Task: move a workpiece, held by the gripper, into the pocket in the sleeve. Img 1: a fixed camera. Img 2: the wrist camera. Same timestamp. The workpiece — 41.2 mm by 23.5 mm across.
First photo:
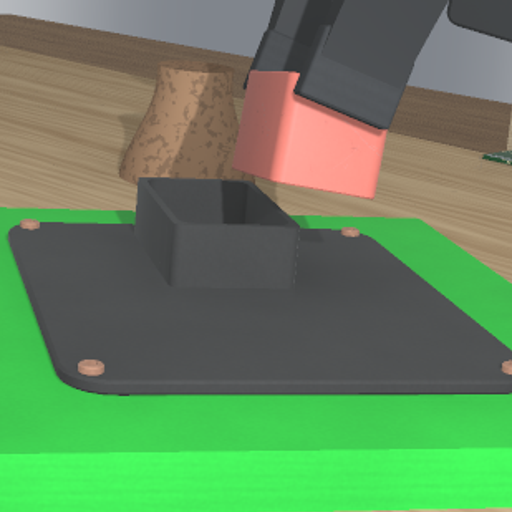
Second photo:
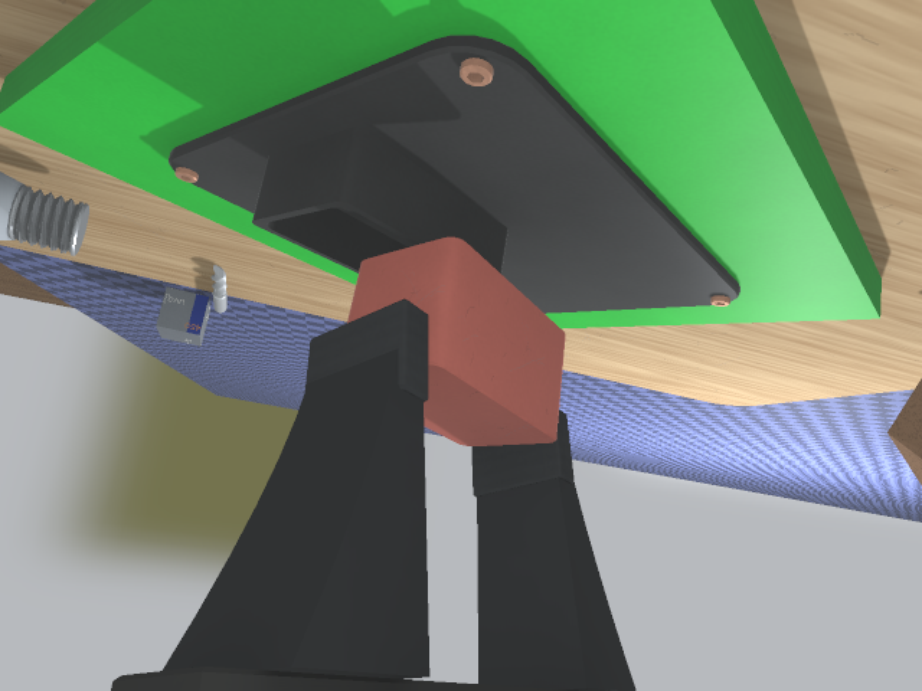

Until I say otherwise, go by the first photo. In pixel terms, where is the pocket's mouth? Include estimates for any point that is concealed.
(215, 200)
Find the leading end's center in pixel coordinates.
(299, 183)
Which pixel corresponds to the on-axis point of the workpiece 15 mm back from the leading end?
(312, 117)
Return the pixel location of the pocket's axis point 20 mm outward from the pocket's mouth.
(222, 114)
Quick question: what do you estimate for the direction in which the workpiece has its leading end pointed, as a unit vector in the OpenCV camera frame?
[-0.18, 0.98, 0.05]
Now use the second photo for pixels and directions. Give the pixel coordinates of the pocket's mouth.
(382, 257)
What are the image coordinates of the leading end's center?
(469, 300)
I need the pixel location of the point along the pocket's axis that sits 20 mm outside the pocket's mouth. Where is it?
(363, 352)
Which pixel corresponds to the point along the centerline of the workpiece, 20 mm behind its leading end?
(454, 395)
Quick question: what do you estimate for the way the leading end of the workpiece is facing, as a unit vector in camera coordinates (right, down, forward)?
[0.14, -0.91, 0.40]
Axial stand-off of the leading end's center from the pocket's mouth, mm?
6.8 mm
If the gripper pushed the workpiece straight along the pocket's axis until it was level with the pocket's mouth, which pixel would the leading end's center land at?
(474, 268)
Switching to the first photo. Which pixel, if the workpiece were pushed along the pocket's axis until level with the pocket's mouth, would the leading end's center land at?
(296, 213)
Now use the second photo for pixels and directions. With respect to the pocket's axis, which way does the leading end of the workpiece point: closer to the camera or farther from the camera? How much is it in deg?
Farther, 11 degrees
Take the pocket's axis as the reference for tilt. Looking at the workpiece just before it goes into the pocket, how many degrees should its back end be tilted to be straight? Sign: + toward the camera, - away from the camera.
-11°
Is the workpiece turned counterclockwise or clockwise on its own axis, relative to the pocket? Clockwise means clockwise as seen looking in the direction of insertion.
Clockwise
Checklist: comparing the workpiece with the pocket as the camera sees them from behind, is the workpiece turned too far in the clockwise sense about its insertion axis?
Yes
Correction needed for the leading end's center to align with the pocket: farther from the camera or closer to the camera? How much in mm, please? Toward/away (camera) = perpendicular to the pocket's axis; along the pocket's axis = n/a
Farther, 4.8 mm
